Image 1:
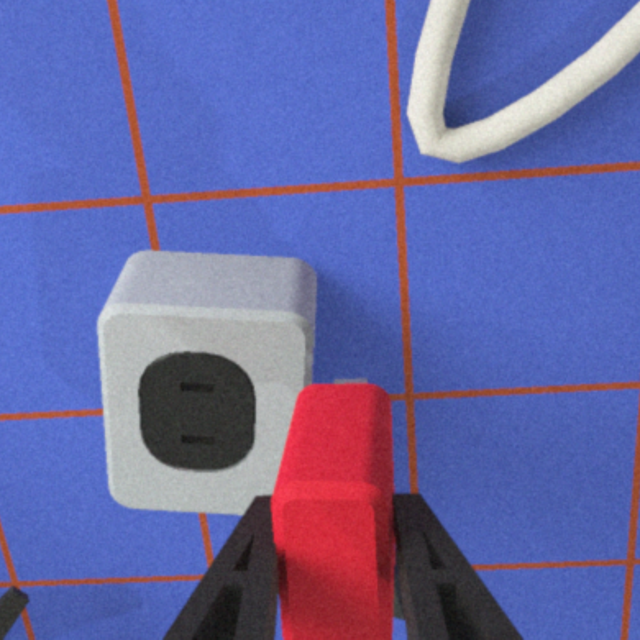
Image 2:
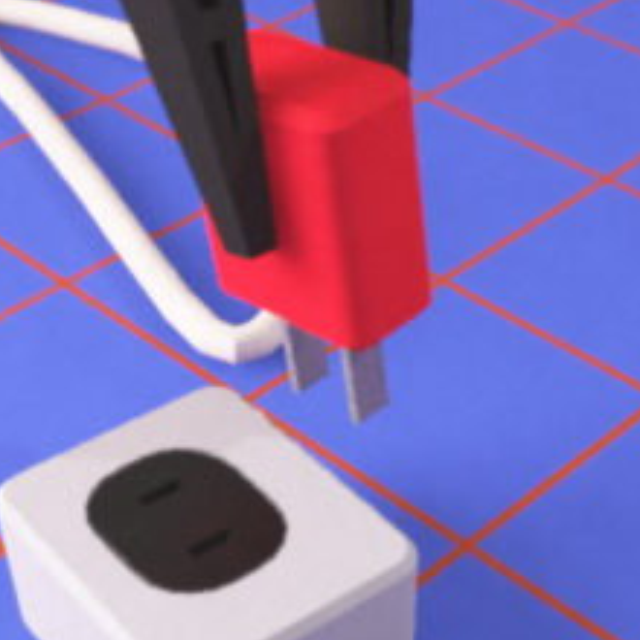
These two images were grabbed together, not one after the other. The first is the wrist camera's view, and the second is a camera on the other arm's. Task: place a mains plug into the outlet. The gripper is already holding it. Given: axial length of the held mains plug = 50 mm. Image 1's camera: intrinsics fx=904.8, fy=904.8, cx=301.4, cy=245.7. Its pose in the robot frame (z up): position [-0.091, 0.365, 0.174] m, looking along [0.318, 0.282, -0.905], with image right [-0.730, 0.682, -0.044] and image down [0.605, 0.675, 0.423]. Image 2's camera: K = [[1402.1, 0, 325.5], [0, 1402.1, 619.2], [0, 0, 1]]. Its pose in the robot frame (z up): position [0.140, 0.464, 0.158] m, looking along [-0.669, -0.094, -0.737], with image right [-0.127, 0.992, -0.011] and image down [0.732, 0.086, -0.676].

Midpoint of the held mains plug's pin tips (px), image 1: (352, 410)
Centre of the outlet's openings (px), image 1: (197, 414)
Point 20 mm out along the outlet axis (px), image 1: (180, 479)
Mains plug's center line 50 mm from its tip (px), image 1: (332, 580)
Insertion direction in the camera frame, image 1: [0.04, -0.42, 0.91]
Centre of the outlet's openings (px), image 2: (185, 517)
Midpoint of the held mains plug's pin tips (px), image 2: (340, 398)
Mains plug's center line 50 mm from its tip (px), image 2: (287, 68)
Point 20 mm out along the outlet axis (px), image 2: (172, 402)
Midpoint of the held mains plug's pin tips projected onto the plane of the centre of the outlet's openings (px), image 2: (340, 411)
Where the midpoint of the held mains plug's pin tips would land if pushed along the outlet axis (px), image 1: (352, 403)

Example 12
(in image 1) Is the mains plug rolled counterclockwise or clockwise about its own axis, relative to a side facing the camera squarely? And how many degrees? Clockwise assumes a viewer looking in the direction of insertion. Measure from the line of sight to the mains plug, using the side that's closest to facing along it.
Counterclockwise, 9°

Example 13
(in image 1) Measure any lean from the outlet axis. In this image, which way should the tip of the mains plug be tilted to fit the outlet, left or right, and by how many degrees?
Left, 5 degrees

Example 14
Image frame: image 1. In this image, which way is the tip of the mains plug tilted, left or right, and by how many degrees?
Right, 5 degrees

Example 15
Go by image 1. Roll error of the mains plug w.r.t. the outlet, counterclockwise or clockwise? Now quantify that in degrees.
Counterclockwise, 6°

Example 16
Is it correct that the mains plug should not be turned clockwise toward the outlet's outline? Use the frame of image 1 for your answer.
No

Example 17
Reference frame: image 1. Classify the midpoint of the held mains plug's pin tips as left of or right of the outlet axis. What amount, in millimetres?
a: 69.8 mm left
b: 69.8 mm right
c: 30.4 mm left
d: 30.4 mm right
d

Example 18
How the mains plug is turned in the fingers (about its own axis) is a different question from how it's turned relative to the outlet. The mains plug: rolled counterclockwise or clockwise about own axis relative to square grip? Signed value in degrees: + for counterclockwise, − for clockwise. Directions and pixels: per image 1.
2

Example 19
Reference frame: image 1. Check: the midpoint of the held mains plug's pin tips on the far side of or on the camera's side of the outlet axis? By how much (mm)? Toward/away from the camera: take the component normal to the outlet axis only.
Camera's side, 7.1 mm

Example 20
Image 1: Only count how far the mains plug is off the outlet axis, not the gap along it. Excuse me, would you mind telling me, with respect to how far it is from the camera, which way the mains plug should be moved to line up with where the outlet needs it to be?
Farther from the camera

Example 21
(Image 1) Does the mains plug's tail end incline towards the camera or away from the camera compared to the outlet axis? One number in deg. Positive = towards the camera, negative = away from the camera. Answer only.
6

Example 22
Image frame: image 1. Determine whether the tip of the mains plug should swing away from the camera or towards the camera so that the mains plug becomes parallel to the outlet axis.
Towards
